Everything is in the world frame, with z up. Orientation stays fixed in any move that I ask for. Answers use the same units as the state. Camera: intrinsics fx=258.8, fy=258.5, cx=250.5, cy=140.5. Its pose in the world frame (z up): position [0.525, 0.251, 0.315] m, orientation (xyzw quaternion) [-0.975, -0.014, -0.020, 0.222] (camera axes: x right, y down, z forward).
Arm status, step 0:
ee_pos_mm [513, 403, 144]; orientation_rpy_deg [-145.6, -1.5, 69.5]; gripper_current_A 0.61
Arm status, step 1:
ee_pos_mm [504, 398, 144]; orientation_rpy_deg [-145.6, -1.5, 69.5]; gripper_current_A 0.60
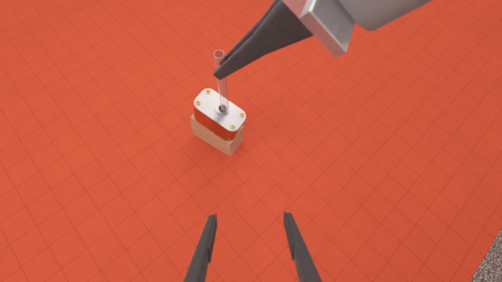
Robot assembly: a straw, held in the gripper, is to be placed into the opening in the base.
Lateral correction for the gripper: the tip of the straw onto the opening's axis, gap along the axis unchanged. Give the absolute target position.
[502, 399, 144]
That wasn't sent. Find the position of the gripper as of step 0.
[513, 403, 144]
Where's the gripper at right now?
[504, 398, 144]
